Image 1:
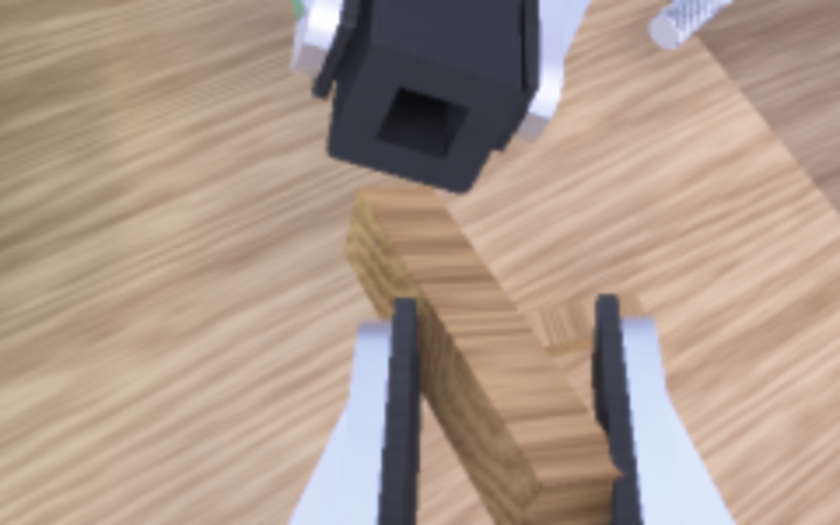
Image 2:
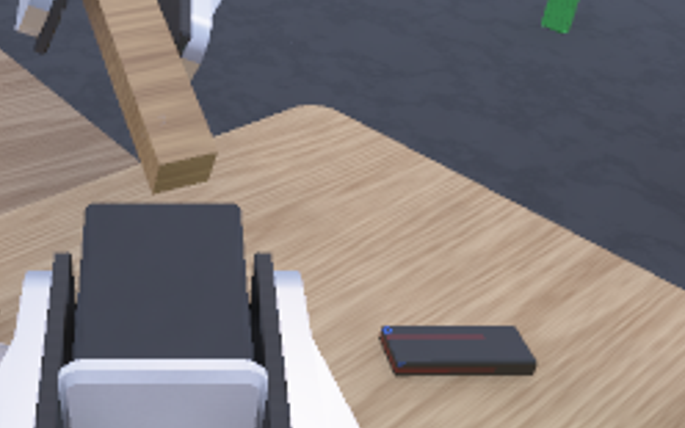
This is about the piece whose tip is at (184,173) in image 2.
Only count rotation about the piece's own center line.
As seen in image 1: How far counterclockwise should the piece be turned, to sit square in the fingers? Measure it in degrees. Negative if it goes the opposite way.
16.6
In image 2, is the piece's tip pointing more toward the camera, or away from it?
toward
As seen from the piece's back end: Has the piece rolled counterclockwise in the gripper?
no
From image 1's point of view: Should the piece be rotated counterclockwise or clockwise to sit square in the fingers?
counterclockwise
